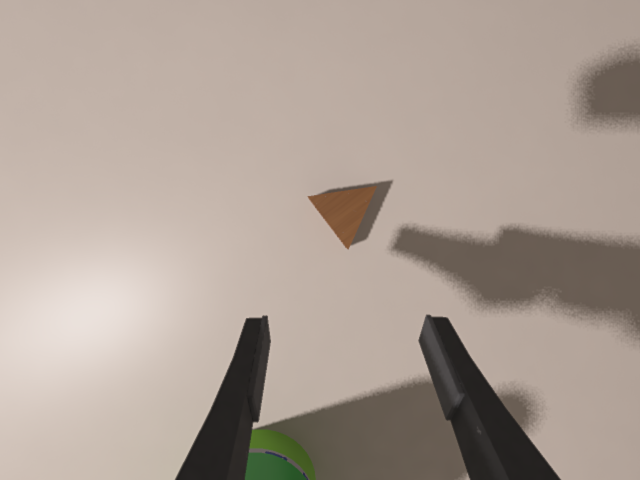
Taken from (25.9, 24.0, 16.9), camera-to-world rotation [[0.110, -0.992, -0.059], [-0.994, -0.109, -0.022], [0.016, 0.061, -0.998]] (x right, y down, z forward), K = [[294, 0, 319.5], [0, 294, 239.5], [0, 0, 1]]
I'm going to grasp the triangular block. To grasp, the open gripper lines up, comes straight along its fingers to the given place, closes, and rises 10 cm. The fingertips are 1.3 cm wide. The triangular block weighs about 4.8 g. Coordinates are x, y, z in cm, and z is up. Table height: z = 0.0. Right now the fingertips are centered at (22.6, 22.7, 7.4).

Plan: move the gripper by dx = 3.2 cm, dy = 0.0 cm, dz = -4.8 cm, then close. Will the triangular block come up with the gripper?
No

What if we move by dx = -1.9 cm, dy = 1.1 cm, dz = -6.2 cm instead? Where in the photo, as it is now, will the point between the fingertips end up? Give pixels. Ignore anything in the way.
(309, 318)

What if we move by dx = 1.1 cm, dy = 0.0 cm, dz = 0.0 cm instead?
(349, 294)

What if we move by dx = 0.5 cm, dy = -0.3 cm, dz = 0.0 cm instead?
(357, 315)

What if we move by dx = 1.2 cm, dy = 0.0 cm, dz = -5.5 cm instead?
(337, 267)

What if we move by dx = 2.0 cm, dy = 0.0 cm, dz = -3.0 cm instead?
(343, 257)

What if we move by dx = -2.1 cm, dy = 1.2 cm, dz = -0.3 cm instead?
(304, 379)

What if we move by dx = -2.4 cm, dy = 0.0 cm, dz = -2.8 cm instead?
(332, 358)

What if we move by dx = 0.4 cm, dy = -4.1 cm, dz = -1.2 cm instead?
(451, 315)
